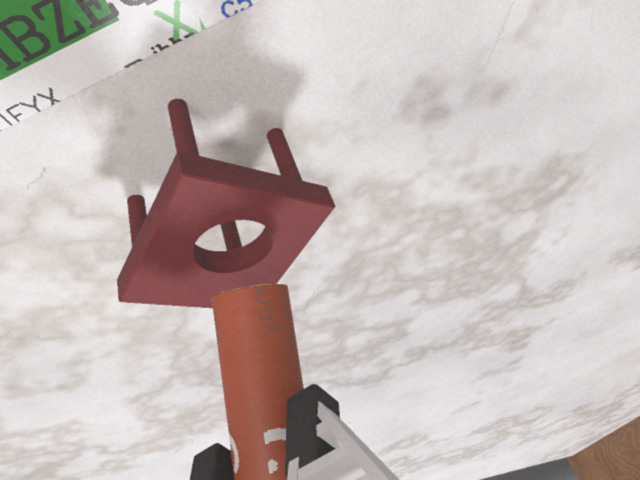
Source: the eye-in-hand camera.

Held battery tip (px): (249, 290)
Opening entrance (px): (233, 248)
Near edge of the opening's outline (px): (226, 222)
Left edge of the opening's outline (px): (193, 258)
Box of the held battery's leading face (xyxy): [211, 282, 287, 297]
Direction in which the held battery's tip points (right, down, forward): [-0.17, -0.97, 0.19]
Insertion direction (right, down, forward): [-0.29, -0.75, 0.60]
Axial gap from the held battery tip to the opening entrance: 12 mm
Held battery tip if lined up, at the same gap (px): (244, 287)
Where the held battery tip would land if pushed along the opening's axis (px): (239, 251)

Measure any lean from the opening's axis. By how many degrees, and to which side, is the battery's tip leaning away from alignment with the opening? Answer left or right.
7 degrees, right

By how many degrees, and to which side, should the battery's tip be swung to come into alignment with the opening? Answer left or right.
7 degrees, left

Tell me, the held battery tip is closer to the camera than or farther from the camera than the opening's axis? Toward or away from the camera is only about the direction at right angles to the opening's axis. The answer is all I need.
Farther

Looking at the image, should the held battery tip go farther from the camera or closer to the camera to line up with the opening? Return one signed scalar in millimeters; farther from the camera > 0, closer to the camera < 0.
-2

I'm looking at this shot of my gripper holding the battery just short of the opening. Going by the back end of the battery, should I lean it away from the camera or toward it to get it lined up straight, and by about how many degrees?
Toward the camera, 27°

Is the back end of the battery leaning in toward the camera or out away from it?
away
